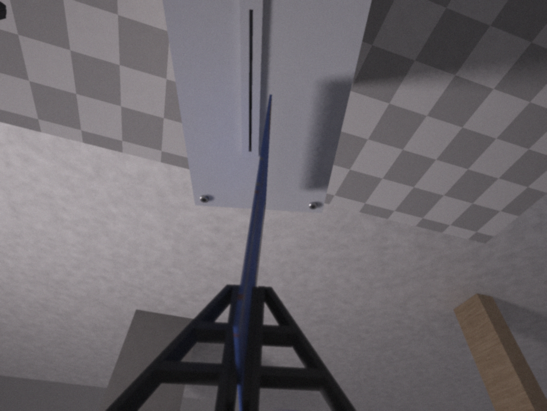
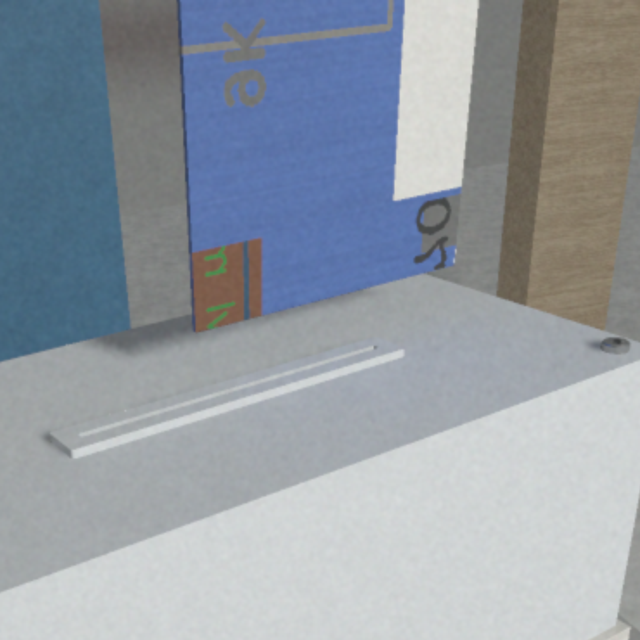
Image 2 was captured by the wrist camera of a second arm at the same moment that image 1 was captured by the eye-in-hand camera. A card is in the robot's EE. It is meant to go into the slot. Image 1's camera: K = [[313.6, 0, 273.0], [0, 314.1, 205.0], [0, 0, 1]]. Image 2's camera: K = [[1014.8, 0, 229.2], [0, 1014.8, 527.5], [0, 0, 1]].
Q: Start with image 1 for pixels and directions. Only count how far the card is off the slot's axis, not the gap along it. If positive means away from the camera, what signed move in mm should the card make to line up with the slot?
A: -23.5 mm

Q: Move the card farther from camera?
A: No

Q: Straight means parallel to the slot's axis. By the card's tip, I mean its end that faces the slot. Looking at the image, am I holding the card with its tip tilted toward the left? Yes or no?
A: No

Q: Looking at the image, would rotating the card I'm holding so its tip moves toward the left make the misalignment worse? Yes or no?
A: No

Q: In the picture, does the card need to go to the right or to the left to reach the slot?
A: It needs to go to the left.

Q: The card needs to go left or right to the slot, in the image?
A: Left
